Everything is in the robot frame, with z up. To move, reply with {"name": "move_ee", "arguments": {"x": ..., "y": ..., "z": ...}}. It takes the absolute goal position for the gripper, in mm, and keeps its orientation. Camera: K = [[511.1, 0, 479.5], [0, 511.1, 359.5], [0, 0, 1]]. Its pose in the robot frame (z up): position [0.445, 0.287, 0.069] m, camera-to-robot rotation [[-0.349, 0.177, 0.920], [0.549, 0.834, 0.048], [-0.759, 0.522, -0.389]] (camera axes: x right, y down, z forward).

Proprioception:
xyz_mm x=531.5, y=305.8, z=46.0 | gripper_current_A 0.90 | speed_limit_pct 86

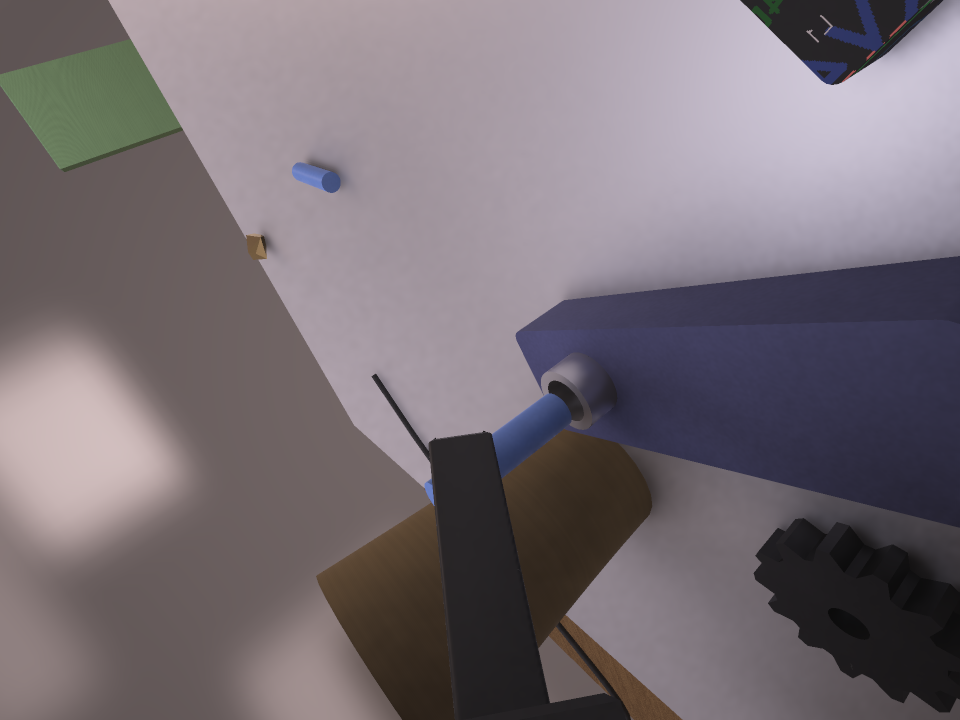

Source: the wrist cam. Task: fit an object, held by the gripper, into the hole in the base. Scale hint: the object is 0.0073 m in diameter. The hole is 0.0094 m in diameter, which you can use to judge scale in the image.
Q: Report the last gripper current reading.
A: 0.90 A
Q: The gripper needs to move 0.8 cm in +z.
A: {"name": "move_ee", "arguments": {"x": 531.5, "y": 305.8, "z": 54.0}}
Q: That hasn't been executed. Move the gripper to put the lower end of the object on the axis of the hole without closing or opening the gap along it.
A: {"name": "move_ee", "arguments": {"x": 531.0, "y": 305.4, "z": 46.0}}
